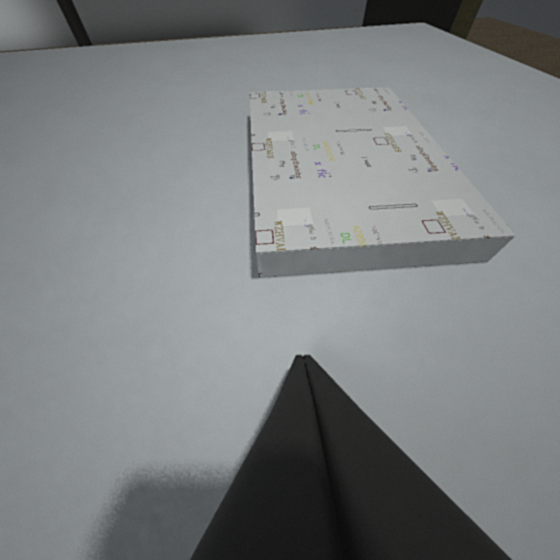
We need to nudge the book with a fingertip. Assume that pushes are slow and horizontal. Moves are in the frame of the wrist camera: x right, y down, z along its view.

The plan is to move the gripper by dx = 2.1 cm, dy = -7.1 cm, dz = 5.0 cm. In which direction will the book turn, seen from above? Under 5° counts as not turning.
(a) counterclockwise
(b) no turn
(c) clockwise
b

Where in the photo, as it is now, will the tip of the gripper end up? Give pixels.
(329, 222)

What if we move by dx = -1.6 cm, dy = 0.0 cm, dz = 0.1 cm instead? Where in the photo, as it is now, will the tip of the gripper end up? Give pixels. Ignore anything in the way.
(264, 362)

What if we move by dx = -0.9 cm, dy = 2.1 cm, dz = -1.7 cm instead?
(282, 436)

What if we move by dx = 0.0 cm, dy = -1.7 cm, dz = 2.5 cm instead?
(298, 315)
